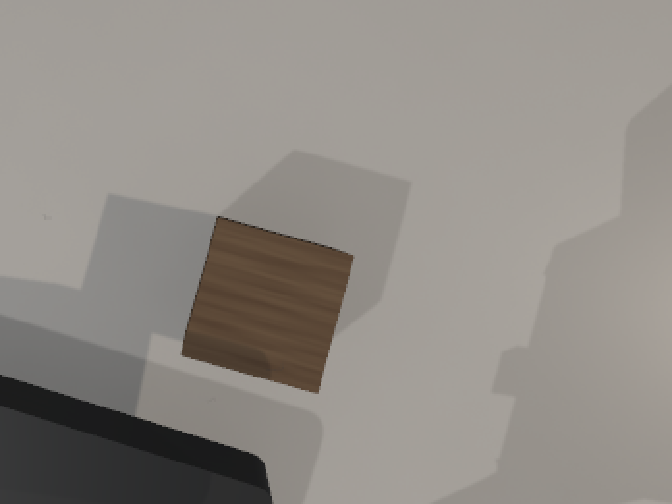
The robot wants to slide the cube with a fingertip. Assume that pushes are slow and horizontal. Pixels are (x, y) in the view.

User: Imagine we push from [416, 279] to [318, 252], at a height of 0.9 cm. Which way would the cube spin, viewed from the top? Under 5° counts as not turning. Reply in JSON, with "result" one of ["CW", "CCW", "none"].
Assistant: {"result": "CCW"}
